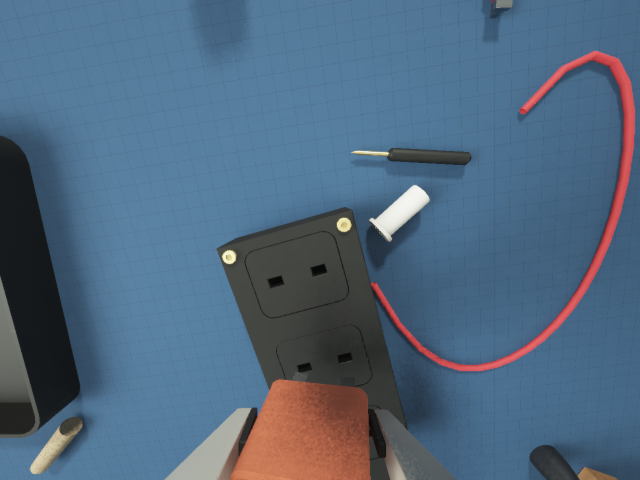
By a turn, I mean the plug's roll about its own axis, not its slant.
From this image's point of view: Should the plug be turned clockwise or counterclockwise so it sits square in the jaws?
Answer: clockwise
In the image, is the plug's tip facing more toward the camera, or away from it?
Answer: away
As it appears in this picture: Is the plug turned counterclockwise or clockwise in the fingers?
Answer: counterclockwise
